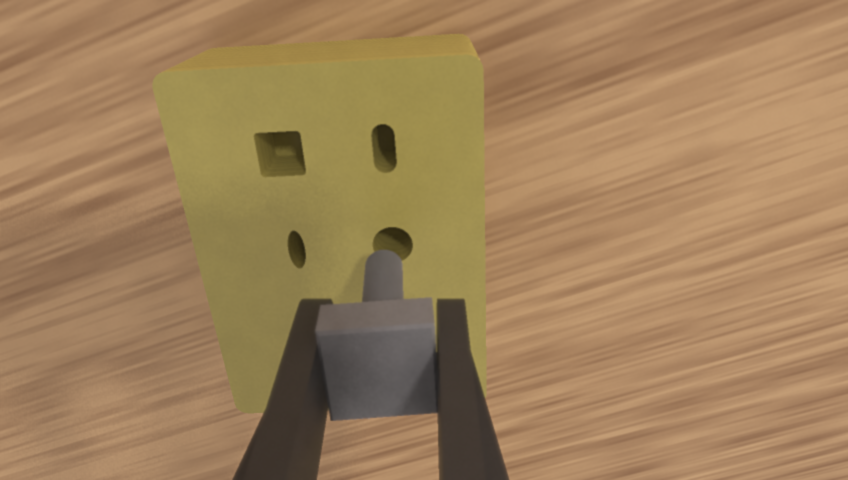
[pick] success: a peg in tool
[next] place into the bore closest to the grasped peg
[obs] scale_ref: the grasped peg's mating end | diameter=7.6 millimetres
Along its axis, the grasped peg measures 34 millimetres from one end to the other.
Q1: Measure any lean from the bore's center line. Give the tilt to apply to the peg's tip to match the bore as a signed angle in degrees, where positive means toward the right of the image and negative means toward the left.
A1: +3°
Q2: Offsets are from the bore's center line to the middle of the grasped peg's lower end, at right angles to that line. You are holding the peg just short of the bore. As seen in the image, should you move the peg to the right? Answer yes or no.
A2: Yes
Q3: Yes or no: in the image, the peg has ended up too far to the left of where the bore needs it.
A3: Yes
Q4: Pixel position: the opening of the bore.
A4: [392, 245]
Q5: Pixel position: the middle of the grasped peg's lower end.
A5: [383, 265]
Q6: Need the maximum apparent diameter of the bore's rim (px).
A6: 40 px
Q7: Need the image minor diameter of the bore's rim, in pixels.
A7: 36 px
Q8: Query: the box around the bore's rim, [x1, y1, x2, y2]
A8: [372, 226, 412, 262]
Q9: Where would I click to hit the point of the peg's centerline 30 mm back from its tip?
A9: [380, 357]
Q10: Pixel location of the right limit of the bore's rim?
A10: [412, 247]
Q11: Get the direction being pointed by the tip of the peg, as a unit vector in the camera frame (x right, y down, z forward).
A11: [-0.04, -0.45, 0.89]
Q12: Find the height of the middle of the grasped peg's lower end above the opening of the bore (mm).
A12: 8.9 mm
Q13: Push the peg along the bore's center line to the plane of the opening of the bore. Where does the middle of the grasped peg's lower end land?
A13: [386, 245]
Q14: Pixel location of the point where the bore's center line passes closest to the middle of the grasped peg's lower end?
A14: [390, 265]
